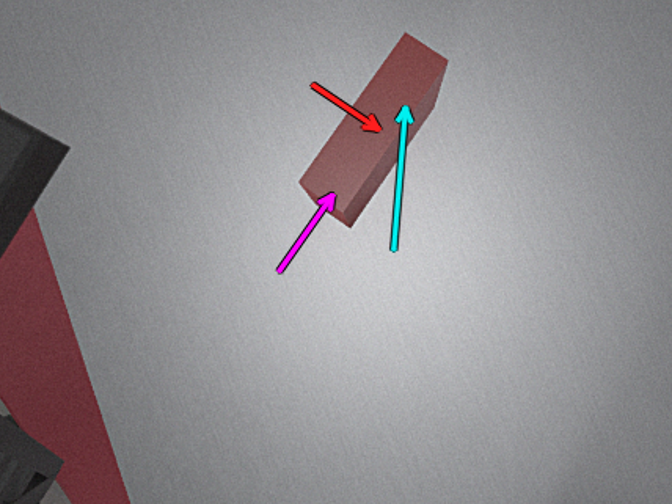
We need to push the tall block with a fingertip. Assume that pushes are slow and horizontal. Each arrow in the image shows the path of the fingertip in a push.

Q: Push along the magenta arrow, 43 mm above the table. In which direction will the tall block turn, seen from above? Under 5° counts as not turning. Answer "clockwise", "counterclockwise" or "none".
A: none
